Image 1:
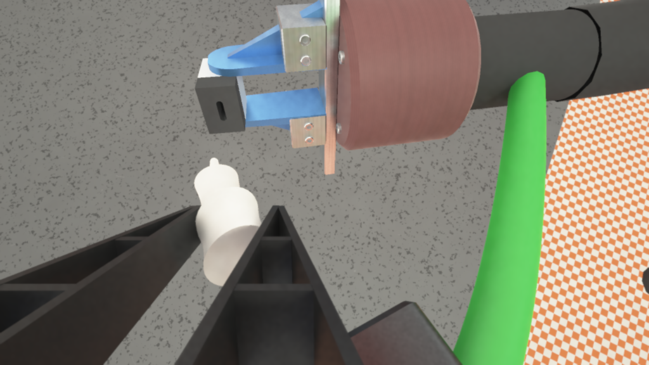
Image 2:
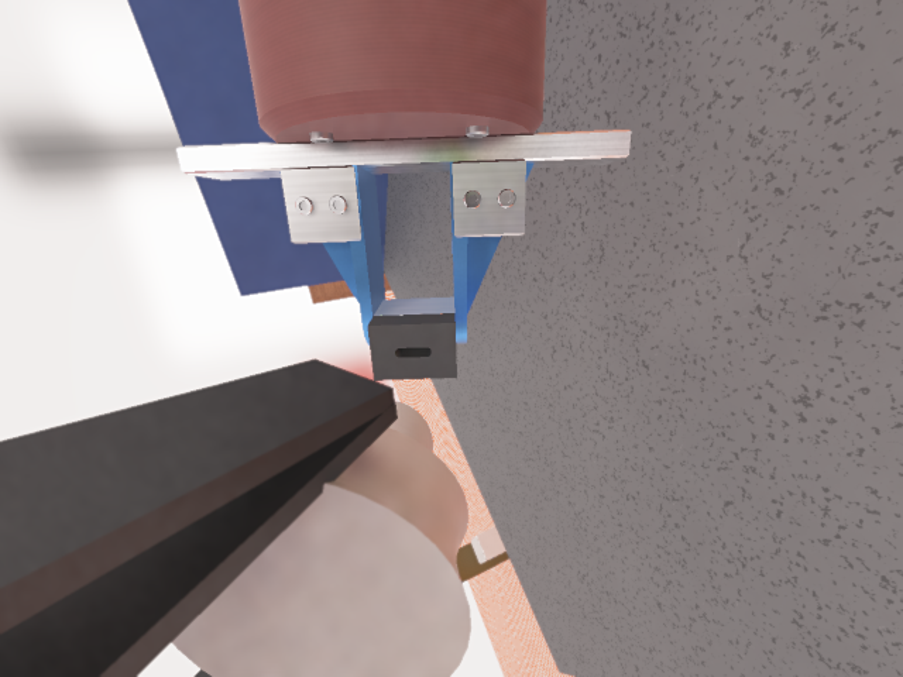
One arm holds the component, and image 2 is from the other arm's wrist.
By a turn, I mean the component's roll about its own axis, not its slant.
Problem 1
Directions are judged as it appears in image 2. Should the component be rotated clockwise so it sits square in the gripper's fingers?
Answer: no
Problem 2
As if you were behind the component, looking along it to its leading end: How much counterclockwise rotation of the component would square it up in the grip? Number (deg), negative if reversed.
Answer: 18
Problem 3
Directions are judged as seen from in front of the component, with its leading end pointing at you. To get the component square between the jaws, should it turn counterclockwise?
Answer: no
